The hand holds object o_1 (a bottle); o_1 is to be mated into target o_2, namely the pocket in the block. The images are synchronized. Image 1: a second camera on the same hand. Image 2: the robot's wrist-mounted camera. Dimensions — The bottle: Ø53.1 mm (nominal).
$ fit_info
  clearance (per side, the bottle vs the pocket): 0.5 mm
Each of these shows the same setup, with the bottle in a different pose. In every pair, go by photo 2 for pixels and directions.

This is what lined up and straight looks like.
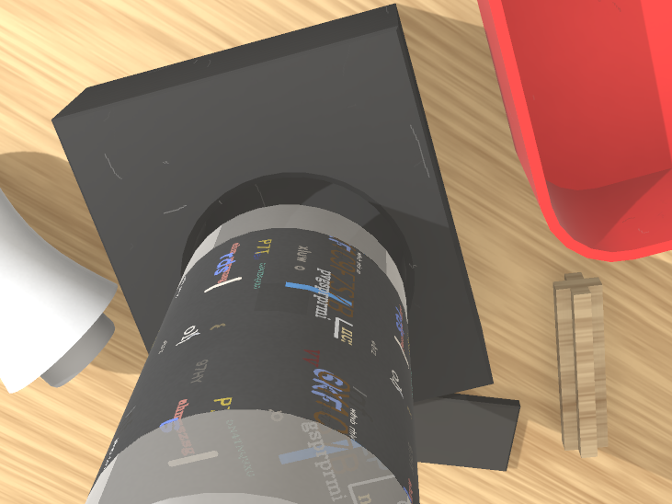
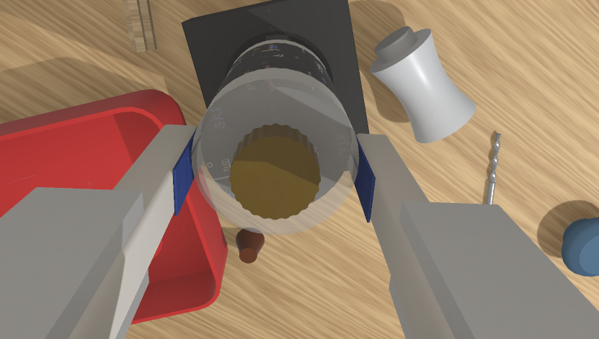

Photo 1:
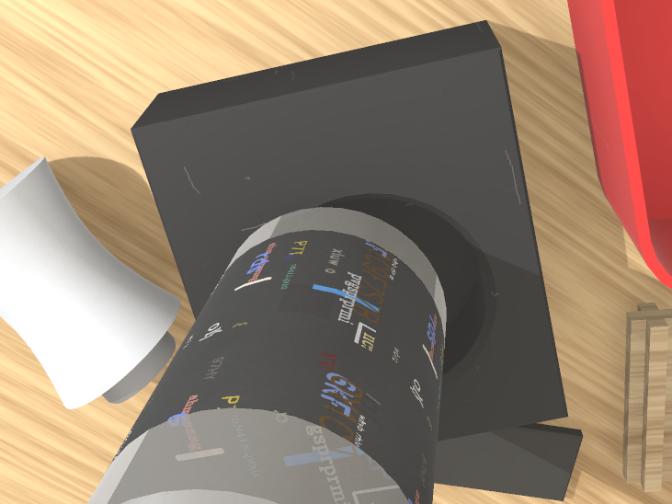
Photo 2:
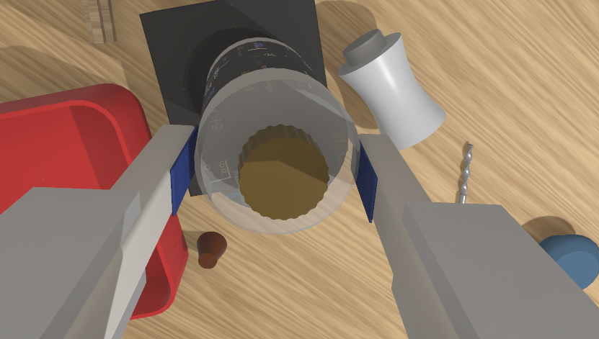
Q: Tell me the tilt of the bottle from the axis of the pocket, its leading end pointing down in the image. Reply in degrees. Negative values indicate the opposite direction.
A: -1

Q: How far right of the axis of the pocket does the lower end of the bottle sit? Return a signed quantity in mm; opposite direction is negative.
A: 10

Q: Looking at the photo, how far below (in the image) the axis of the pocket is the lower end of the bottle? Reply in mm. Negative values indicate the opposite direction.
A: 2
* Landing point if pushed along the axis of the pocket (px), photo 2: (260, 89)
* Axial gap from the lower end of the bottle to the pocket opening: 3 mm

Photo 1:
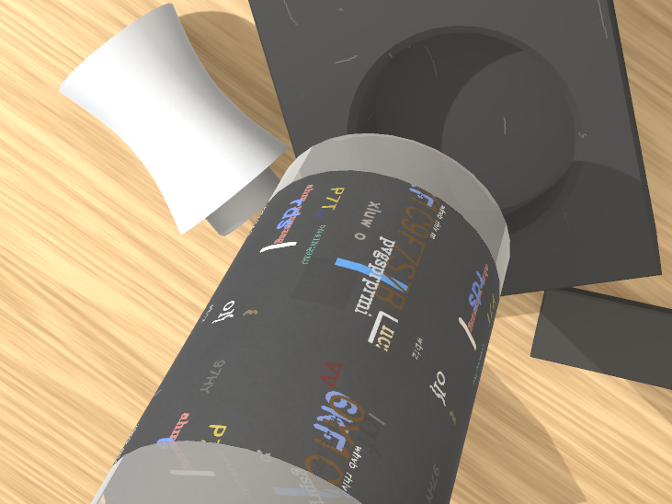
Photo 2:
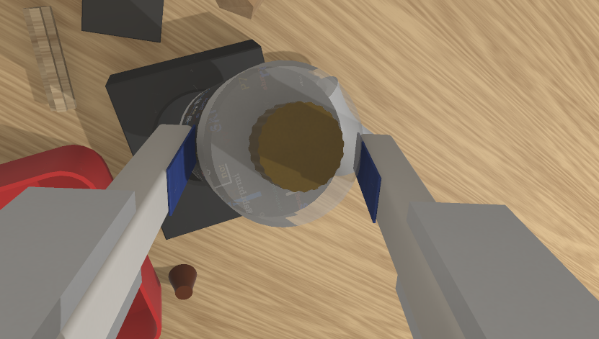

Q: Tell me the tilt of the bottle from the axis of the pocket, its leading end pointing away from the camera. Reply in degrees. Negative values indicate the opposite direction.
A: 15

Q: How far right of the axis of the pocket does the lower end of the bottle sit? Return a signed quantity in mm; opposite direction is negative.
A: 14

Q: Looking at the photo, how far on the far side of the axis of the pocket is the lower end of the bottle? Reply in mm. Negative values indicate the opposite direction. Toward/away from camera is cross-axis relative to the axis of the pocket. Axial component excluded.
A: -7
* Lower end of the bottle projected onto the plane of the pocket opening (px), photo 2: (224, 120)
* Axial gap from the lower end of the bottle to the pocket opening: 29 mm
